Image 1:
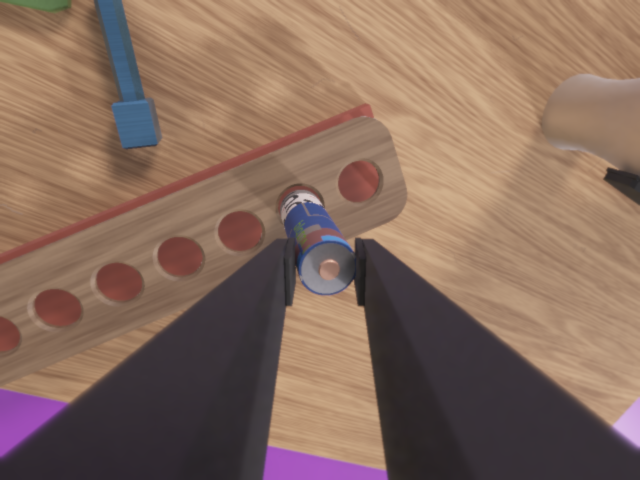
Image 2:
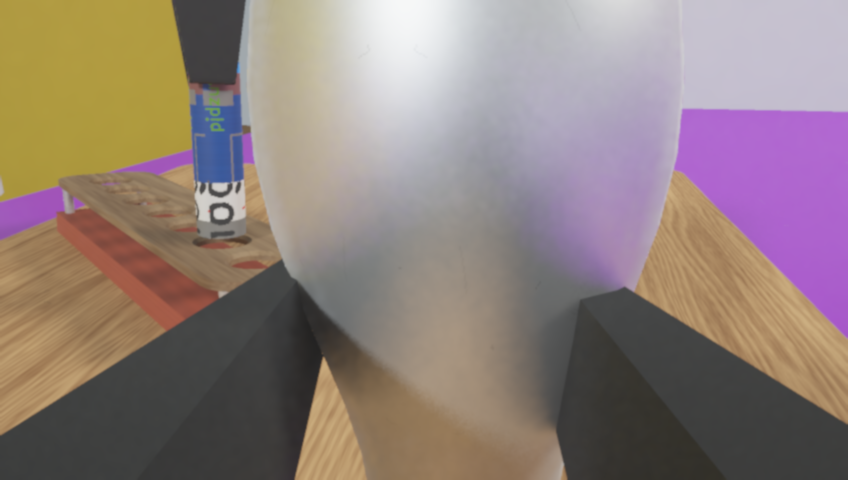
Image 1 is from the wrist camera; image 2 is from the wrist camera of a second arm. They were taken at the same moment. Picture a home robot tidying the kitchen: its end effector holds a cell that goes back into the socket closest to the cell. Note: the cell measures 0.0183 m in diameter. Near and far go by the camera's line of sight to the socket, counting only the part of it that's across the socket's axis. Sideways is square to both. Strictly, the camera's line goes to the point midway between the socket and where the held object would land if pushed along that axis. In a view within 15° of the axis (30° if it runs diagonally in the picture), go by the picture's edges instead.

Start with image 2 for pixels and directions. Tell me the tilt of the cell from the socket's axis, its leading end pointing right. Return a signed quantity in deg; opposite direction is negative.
0

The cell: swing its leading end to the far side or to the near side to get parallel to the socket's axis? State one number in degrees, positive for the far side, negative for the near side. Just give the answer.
0
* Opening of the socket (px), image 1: [300, 207]
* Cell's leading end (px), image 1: [300, 209]
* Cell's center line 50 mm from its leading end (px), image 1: [319, 250]
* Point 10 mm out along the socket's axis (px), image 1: [303, 214]
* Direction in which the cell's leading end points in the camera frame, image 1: [-0.17, -0.34, 0.92]
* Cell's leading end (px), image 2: [222, 233]
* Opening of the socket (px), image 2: [222, 240]
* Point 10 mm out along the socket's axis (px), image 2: [221, 216]
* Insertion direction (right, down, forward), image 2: [-0.04, 0.96, 0.27]
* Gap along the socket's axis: 3.0 mm
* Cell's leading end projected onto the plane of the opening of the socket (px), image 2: [222, 240]
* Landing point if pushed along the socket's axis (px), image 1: [299, 207]
